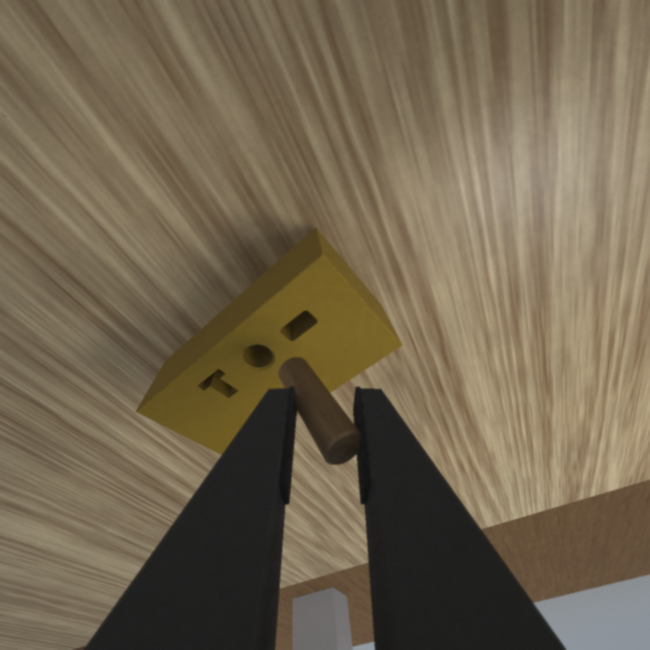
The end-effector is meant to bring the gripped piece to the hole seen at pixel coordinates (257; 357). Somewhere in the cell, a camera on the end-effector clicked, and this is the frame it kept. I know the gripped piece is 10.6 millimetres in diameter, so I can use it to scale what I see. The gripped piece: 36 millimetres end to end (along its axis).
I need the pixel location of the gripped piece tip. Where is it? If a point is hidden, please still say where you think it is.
(293, 369)
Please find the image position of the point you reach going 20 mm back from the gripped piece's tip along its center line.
(317, 407)
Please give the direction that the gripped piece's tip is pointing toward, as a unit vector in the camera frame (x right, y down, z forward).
[-0.43, -0.41, 0.80]
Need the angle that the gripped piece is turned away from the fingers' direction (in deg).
30
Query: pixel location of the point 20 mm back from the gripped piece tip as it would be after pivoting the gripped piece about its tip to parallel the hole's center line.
(292, 417)
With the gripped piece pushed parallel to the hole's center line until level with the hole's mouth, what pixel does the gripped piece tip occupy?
(293, 345)
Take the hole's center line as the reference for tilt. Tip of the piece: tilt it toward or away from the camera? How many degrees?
Toward, 9°
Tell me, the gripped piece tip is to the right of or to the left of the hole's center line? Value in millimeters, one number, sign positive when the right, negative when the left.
+12.8
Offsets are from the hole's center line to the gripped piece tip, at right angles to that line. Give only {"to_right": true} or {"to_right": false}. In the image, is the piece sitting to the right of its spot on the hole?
{"to_right": true}
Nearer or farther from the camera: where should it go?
farther
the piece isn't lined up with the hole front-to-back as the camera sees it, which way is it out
forward, toward the camera
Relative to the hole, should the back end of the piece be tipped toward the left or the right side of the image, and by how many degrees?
Toward the left side, 19 degrees
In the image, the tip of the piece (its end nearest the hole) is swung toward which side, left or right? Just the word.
left
